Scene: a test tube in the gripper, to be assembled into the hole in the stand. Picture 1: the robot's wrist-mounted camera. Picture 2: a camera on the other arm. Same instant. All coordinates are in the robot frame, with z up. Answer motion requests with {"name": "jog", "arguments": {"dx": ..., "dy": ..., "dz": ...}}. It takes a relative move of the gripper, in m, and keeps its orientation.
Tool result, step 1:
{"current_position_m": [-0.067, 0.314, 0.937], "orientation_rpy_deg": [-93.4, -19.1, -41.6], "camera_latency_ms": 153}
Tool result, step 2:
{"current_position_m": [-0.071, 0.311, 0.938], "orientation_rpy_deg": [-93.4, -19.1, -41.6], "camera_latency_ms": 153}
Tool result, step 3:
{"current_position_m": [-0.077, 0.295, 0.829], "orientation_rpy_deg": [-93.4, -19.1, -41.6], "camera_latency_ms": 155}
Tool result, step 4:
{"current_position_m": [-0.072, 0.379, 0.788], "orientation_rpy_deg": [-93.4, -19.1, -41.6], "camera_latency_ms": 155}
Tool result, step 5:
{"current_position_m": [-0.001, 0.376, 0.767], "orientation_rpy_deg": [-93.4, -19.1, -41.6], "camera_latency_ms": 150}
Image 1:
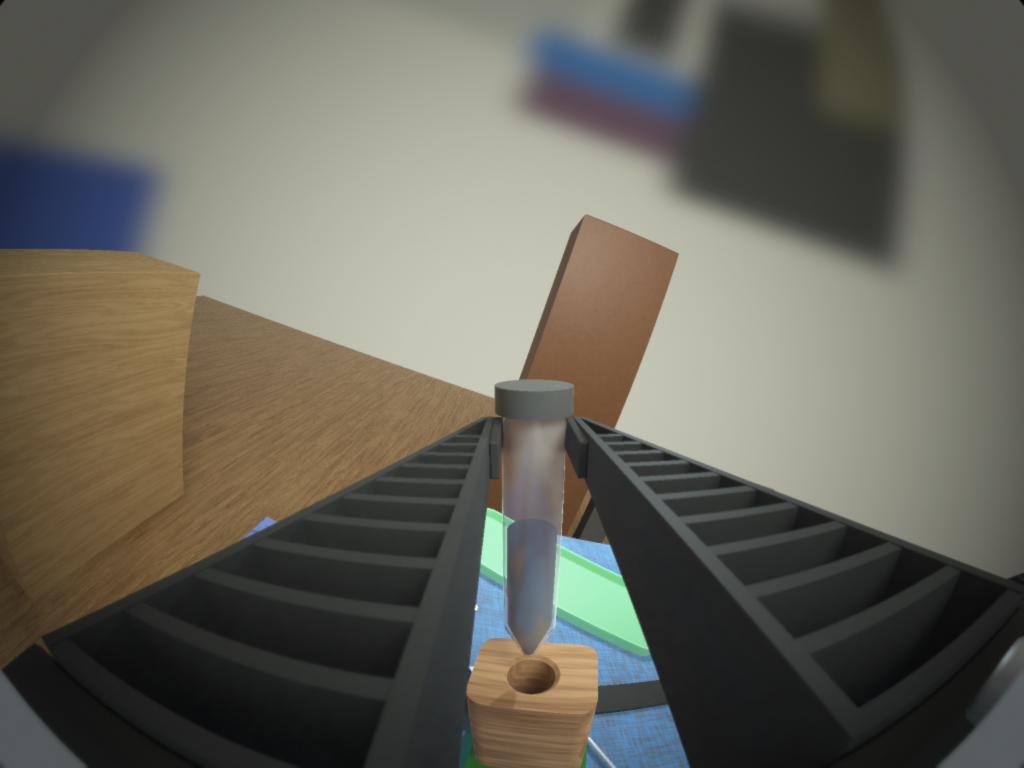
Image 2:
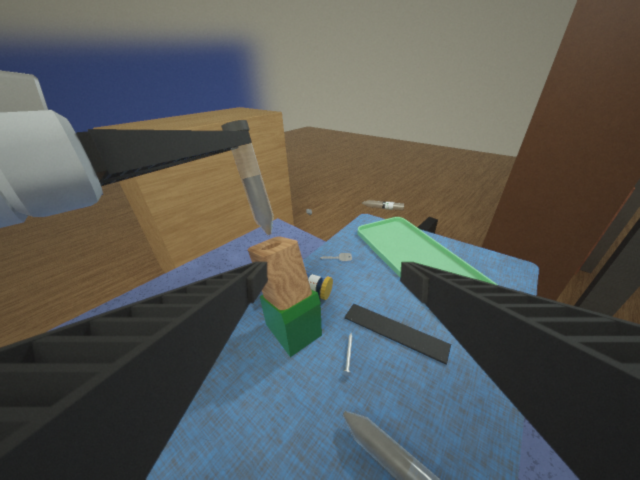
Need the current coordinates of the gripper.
[-0.001, 0.376, 0.767]

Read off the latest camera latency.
150 ms
